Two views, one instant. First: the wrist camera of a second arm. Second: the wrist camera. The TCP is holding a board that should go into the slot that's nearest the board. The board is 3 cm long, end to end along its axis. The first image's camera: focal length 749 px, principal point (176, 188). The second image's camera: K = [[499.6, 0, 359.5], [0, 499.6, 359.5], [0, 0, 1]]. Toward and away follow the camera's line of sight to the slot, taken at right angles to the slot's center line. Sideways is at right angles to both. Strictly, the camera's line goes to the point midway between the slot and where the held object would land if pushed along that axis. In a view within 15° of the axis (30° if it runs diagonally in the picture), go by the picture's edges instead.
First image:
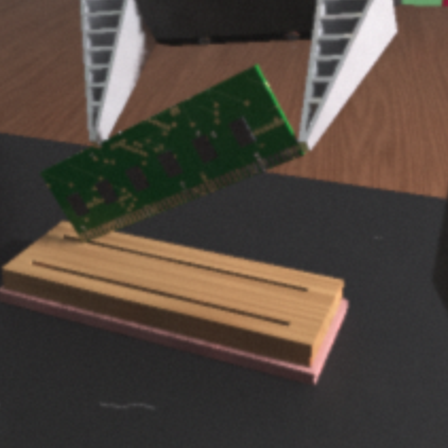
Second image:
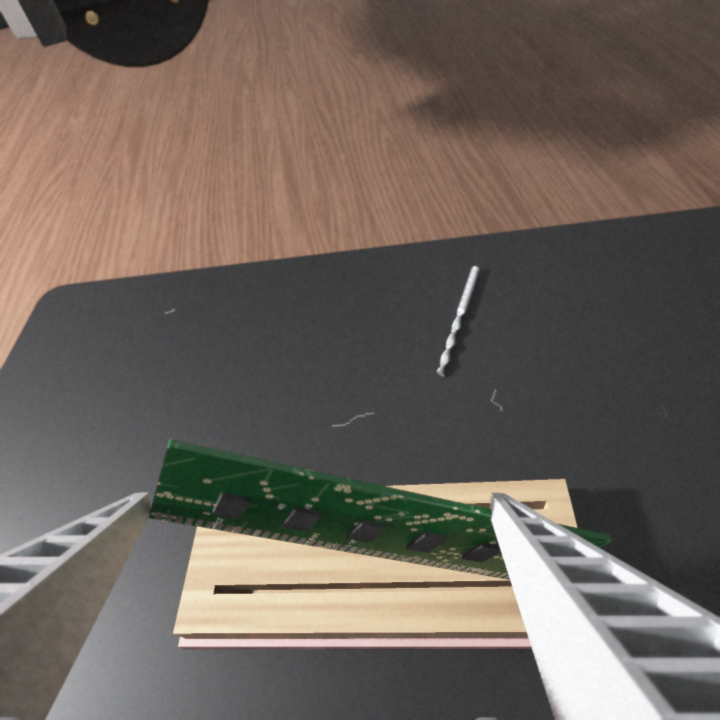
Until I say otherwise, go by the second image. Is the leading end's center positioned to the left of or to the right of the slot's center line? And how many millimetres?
Left, 2.2 mm
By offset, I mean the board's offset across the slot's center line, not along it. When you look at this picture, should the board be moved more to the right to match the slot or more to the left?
right
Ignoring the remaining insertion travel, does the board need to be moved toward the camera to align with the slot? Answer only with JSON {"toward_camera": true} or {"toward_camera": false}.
{"toward_camera": true}
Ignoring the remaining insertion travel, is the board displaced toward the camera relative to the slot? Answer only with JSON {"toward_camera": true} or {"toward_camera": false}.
{"toward_camera": false}
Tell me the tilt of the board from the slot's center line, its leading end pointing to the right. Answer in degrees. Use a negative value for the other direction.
-29.4
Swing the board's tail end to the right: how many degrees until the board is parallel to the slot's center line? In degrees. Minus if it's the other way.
-29.4
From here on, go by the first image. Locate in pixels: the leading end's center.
(183, 203)
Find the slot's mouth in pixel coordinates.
(176, 261)
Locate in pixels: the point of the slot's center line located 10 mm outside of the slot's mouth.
(176, 235)
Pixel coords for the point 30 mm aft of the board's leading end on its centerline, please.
(137, 124)
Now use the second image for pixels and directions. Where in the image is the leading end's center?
(357, 550)
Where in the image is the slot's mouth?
(382, 587)
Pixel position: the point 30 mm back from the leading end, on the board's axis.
(420, 497)
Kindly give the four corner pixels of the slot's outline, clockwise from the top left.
(220, 584), (557, 579), (559, 589), (218, 594)
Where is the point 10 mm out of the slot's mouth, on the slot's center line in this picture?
(378, 576)
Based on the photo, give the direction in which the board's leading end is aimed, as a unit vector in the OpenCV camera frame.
[-0.40, 0.60, 0.70]
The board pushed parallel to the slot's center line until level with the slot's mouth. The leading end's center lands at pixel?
(370, 579)
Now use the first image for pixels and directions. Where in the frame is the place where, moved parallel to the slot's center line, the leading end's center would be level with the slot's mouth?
(183, 265)
